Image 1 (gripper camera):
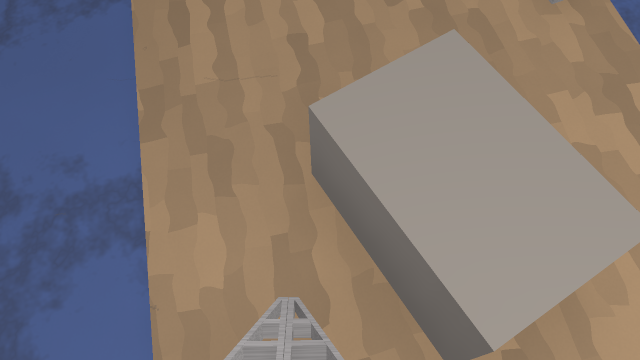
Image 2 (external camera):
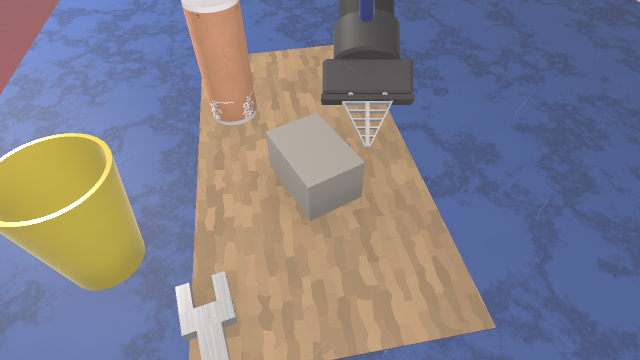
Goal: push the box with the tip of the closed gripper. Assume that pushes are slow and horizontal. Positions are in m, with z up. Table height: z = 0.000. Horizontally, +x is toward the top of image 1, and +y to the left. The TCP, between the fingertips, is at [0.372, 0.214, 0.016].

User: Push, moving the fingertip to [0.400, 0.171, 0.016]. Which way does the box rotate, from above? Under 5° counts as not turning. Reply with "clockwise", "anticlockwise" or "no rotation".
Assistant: no rotation

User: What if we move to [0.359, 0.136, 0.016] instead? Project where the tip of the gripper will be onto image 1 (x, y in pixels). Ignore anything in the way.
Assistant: [554, 348]
